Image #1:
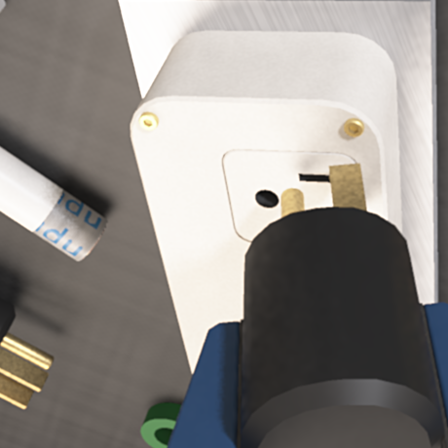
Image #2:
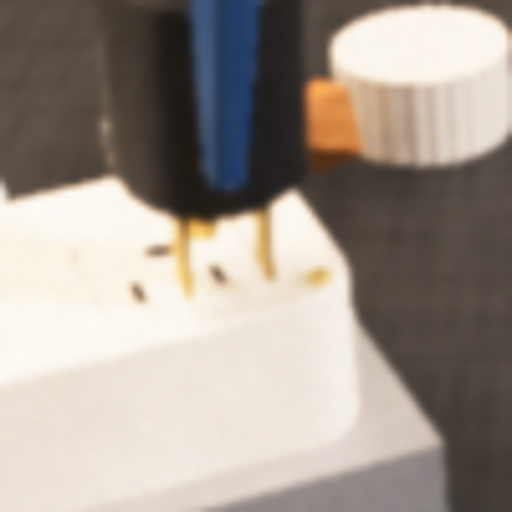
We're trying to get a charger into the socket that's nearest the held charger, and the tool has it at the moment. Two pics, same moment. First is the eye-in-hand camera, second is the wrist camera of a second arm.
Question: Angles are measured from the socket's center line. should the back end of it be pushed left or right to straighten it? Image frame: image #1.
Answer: left
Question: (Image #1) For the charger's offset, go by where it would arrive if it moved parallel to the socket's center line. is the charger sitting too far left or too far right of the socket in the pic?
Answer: too far right
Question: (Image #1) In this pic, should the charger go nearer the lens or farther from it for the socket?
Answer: Farther
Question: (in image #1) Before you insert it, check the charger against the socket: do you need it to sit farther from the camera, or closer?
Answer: Farther
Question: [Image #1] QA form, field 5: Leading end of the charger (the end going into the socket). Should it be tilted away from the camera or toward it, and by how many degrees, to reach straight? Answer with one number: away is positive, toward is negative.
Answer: -3°
